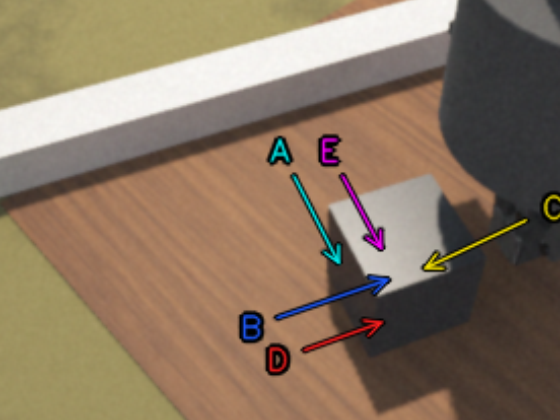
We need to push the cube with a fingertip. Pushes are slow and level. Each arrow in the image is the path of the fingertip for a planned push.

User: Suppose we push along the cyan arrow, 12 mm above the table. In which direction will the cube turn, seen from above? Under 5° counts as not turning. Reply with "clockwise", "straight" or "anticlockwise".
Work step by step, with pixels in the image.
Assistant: The push goes from (293, 175) to (338, 262).
In the image, it goes mostly down.
The center of mass is at (400, 264). Projected to the push's height, it's at (398, 276).
The push's line passes left of the center of mass.
Pushing down, left of the center of mass, turns it counterclockwise.
Answer: anticlockwise
